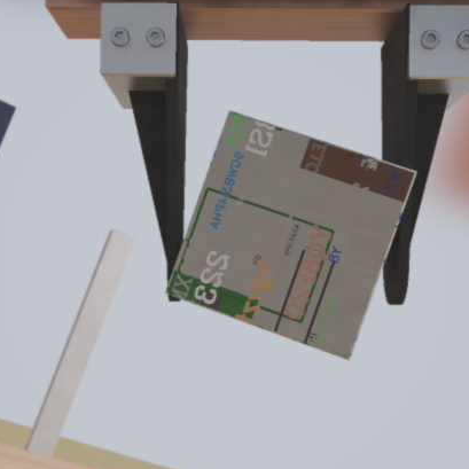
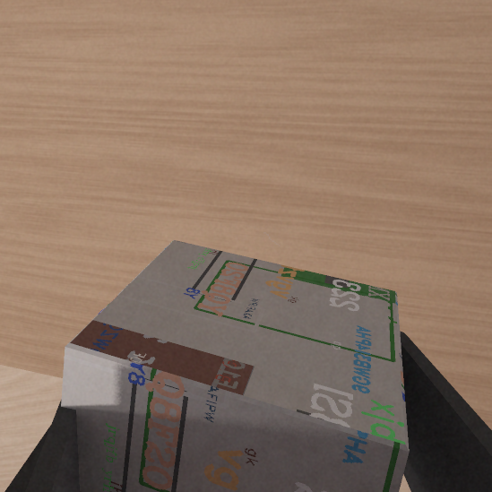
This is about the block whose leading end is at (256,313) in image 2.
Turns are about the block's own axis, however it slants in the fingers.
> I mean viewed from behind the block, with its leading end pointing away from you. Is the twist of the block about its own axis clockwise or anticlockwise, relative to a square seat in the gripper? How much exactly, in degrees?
anticlockwise, 19 deg
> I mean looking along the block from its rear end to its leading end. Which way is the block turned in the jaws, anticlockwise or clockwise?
anticlockwise
